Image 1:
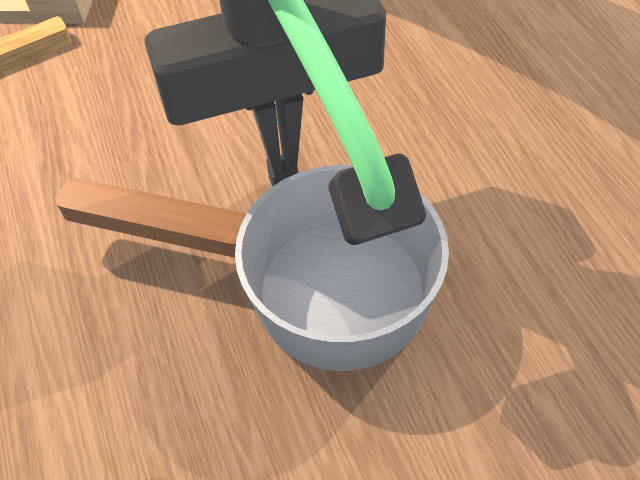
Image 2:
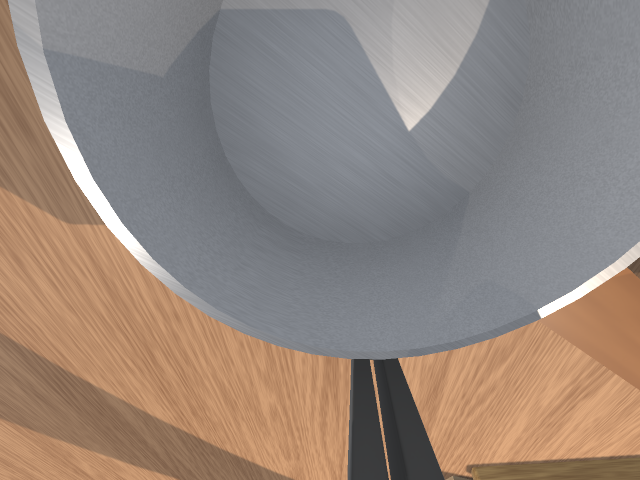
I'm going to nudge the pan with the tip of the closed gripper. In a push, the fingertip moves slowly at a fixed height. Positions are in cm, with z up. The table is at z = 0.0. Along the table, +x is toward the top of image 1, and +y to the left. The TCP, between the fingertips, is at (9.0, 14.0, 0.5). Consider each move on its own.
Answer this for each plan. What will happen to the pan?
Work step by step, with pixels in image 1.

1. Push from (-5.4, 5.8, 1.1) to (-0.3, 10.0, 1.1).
Center of mass: (325, 271)
Path: (429, 381) to (348, 300)
Looking along the push, its line passes 0.1 cm right of the center of mass.
That leaves almost no lever to turn it.
Answer: It slides along with almost no turn.

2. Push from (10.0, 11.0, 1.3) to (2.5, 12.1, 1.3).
Center of mass: (325, 271)
Path: (329, 160) to (312, 257)
Looking along the push, its line passes 1.0 cm right of the center of mass.
Pushing on the right turns it counterclockwise.
Answer: It slides, and turns counterclockwise by about 15° (seen from above).

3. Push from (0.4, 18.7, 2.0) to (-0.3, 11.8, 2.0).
Center of mass: (325, 271)
Path: (197, 283) to (318, 291)
Looking along the push, its line passes 1.4 cm right of the center of mass.
Pushing on the right turns it counterclockwise.
Answer: It slides, and turns counterclockwise by about 20° (seen from above).

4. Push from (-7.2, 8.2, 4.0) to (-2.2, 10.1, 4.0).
Center of mass: (325, 271)
Path: (390, 392) to (349, 304)
The line of the push goes through the center of mass.
That leaves almost no lever to turn it.
Answer: It slides along with almost no turn.

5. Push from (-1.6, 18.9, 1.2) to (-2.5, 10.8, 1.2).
Center of mass: (325, 271)
Path: (192, 322) to (336, 334)
Looking along the push, its line passes 3.6 cm right of the center of mass.
Pushing on the right turns it counterclockwise.
Answer: It slides, and turns counterclockwise by about 40° (seen from above).

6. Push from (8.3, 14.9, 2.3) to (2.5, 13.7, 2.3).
Center of mass: (325, 271)
Path: (267, 172) to (285, 248)
Looking along the push, its line passes 2.0 cm right of the center of mass.
Pushing on the right turns it counterclockwise.
Answer: It slides, and turns counterclockwise by about 10° (seen from above).

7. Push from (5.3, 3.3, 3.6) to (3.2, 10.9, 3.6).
Center of mass: (325, 271)
Path: (460, 193) to (332, 225)
Looking along the push, its line passes 1.9 cm right of the center of mass.
Pushing on the right turns it counterclockwise.
Answer: It slides, and turns counterclockwise by about 10° (seen from above).
